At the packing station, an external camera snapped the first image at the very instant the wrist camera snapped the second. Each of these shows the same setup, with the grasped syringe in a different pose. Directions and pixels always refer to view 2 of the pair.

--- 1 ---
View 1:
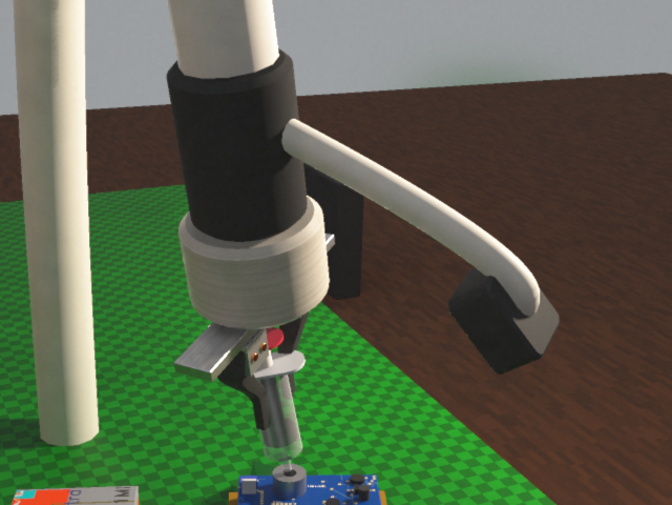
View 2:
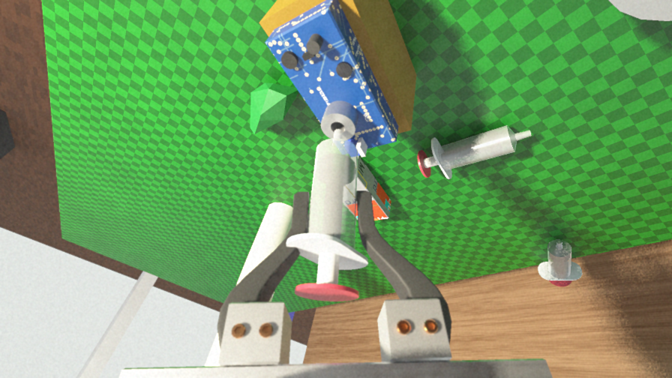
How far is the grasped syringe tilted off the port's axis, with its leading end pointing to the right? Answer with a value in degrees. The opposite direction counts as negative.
-10
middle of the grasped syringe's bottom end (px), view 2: [338, 131]
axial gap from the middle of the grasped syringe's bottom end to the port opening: 2.4 mm

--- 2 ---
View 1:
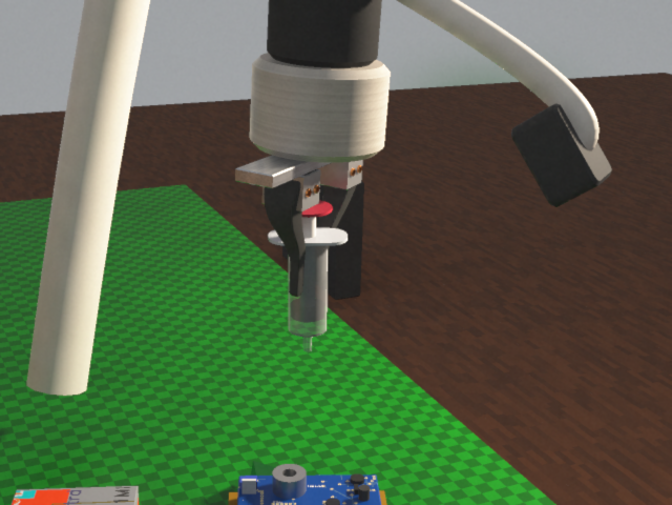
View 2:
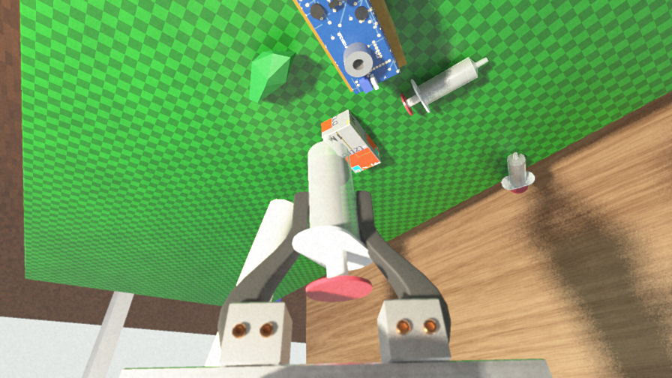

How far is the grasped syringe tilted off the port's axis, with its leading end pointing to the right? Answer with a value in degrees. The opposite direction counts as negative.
-1
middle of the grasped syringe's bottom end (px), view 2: [327, 137]
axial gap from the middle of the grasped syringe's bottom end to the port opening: 61.2 mm

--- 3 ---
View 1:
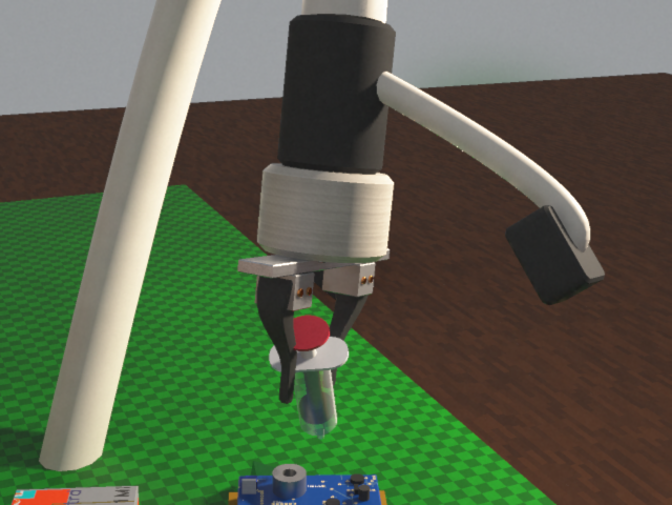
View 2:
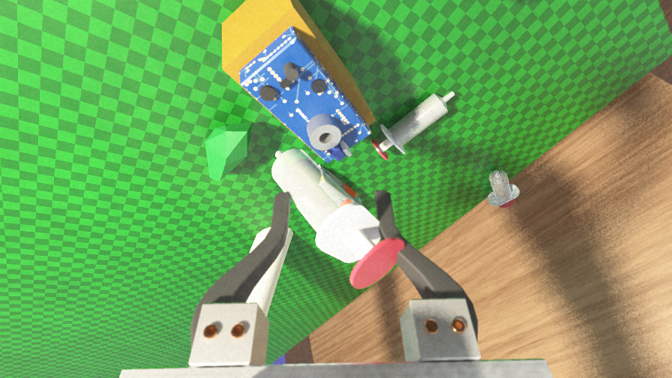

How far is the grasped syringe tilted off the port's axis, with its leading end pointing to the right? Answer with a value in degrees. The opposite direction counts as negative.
-21
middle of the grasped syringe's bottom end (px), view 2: [279, 153]
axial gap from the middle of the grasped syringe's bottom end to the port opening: 9.7 mm

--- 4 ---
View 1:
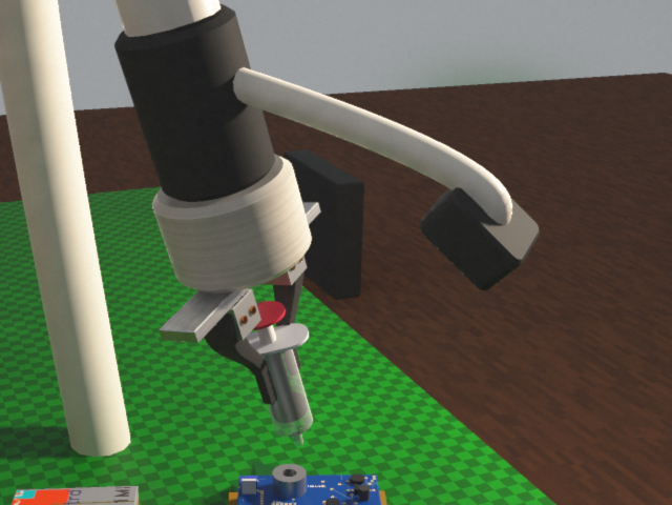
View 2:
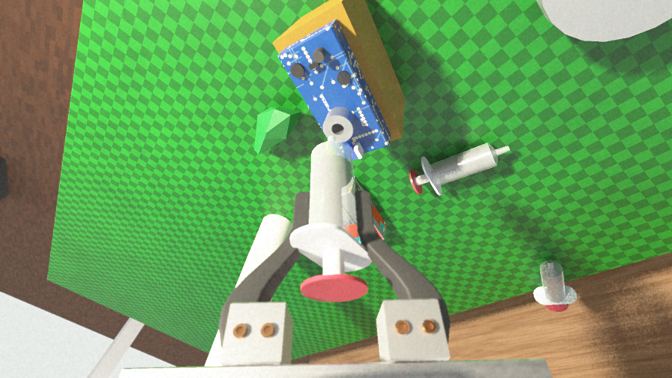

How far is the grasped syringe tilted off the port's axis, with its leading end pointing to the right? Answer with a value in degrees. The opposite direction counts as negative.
-15
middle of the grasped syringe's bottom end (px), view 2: [331, 138]
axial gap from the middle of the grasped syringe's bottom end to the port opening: 19.6 mm
